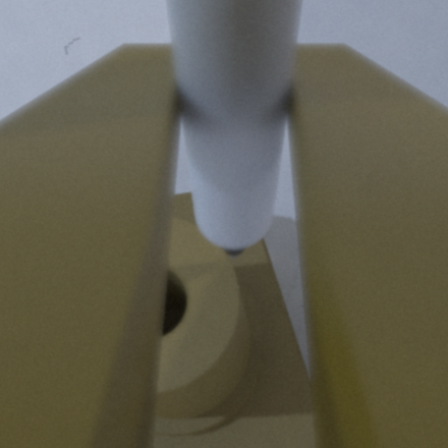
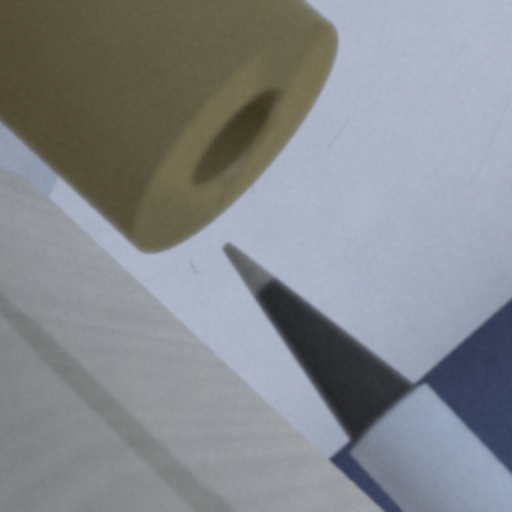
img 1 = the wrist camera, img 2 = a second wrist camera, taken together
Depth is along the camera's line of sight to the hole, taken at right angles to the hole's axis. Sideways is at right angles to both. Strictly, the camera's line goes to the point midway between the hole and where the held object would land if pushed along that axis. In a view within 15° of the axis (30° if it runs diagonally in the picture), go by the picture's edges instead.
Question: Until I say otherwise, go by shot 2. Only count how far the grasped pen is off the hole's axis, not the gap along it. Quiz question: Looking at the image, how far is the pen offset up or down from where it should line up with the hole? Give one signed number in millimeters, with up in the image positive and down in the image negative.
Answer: -6.5 mm
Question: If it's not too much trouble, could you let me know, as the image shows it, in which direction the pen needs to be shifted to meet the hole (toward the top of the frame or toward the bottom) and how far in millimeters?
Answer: Toward the top of the frame, 6.5 mm
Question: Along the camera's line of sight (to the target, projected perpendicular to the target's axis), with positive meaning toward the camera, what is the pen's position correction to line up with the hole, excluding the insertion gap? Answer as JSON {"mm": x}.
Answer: {"mm": 9.5}
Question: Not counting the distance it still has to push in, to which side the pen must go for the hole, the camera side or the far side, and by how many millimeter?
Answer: To the camera side, 9.5 mm.
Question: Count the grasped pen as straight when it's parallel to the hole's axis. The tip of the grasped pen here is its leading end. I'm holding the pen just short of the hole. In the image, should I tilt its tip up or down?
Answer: Down
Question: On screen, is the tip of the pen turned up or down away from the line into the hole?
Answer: up
